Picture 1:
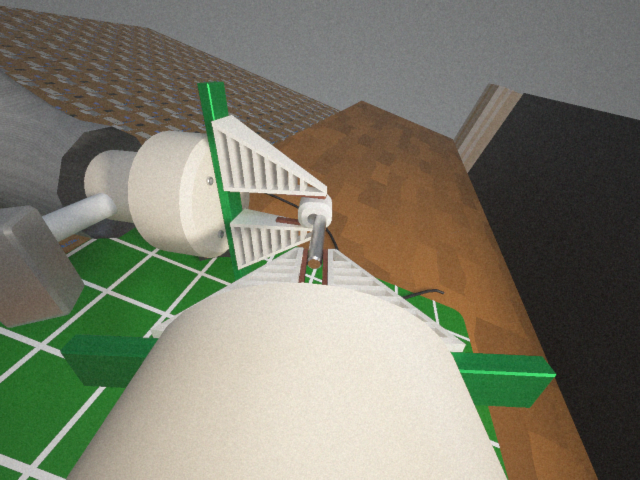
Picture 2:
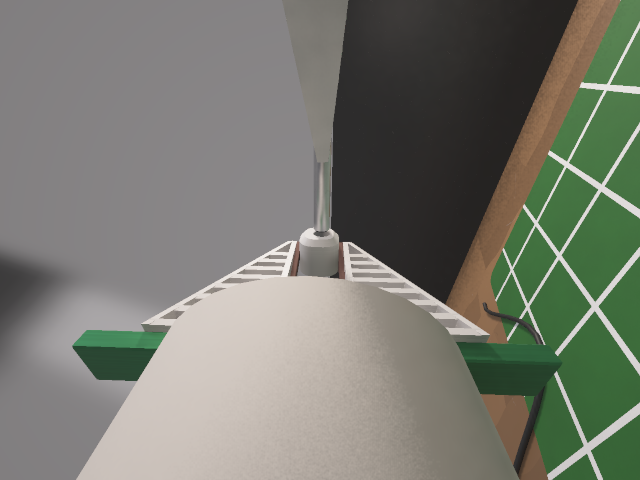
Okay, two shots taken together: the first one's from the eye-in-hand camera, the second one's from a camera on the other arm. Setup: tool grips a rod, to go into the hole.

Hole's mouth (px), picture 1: (313, 219)
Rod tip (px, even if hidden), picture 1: (320, 219)
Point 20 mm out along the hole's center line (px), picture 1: (311, 239)
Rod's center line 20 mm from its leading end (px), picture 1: (317, 239)
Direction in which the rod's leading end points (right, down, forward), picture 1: [0.07, -0.55, 0.83]
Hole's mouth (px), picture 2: (321, 233)
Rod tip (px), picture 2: (321, 230)
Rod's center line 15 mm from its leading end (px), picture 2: (321, 197)
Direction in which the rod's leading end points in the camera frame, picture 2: [-0.01, 0.91, 0.41]
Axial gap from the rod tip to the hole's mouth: 0.2 mm
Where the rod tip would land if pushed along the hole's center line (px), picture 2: (321, 230)
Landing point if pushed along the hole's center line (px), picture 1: (320, 219)
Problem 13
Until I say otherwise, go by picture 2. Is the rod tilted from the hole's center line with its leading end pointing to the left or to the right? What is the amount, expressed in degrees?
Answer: 0 degrees
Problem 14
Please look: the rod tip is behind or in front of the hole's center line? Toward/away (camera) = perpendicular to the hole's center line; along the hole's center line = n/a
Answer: Behind
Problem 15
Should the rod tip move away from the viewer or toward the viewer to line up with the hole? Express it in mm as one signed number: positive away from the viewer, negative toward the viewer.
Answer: -3.8
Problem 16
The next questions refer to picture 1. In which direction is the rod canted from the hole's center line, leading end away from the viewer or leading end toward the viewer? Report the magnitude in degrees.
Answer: 0 degrees
